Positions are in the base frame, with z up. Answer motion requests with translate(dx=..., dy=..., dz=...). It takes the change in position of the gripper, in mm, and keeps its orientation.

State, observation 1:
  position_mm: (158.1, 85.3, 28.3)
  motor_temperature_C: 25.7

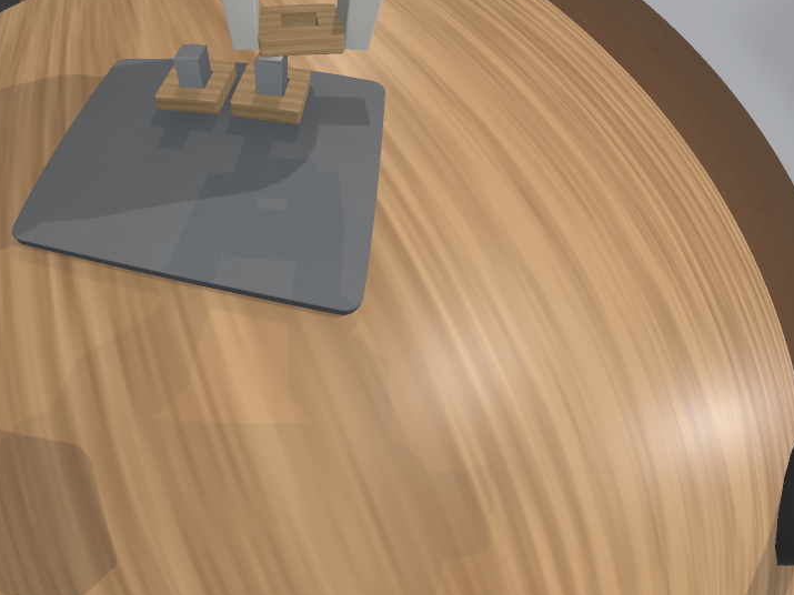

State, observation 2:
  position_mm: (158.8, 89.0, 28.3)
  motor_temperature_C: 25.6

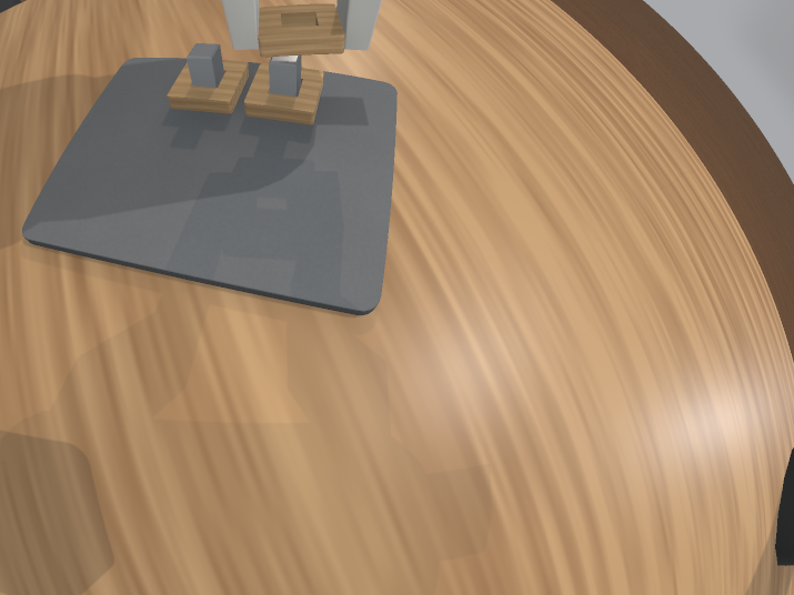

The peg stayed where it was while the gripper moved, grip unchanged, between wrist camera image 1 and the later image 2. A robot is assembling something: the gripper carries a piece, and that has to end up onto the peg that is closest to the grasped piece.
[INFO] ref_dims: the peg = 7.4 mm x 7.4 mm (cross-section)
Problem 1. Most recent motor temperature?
25.6 C
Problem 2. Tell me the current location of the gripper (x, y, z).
(158.8, 89.0, 28.3)
